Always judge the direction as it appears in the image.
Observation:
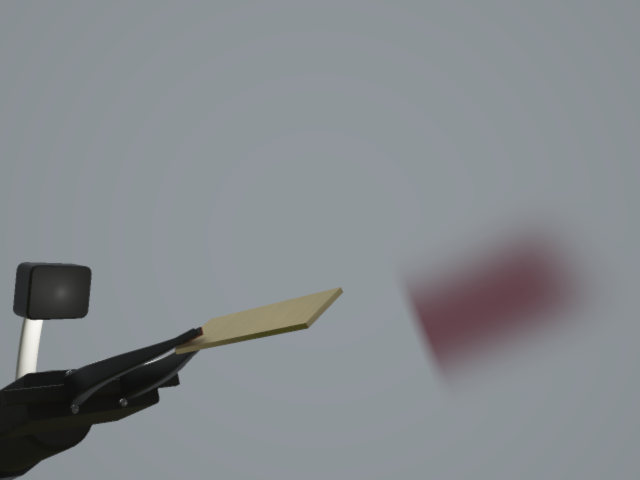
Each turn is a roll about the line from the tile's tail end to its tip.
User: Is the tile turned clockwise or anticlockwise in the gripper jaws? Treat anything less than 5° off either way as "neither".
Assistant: anticlockwise
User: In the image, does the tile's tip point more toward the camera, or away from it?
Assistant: toward
